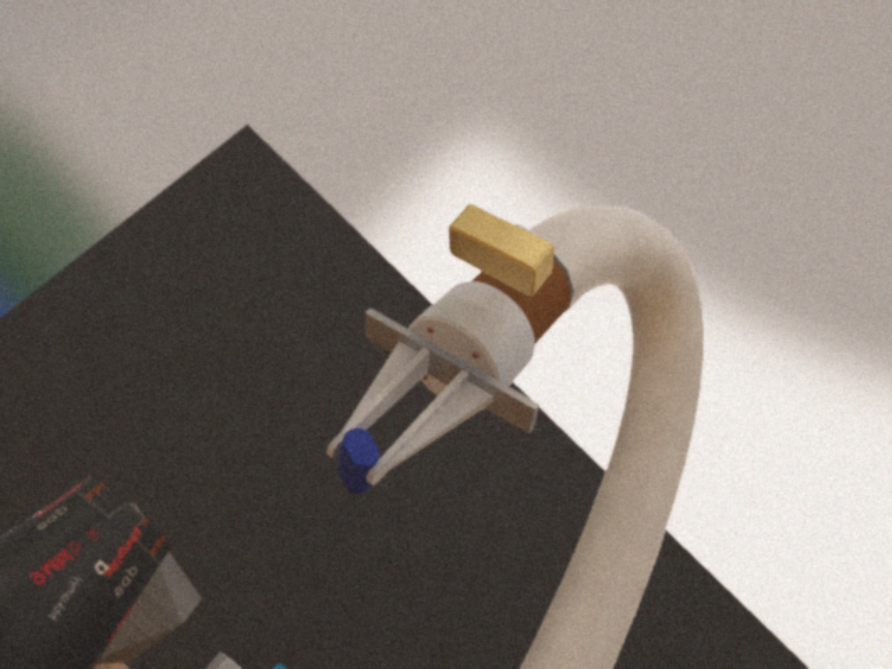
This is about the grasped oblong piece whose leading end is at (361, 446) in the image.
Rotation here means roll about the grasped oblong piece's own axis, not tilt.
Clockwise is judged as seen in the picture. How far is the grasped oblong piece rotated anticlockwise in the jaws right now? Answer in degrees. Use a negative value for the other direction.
-23
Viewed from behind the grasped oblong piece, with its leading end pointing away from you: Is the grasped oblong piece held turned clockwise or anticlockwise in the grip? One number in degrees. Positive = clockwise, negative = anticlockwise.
-23
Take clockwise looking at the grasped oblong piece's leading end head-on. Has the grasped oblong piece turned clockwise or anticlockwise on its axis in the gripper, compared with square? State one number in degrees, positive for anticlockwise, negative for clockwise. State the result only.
-23
